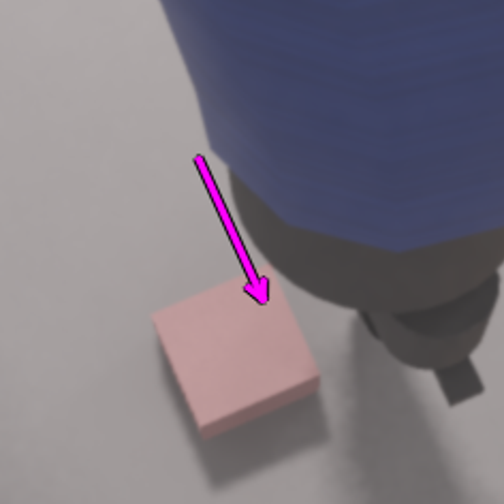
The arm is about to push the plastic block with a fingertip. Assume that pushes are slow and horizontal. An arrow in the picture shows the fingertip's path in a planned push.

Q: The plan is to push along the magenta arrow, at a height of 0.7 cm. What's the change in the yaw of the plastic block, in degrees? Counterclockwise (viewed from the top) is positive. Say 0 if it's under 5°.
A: -22
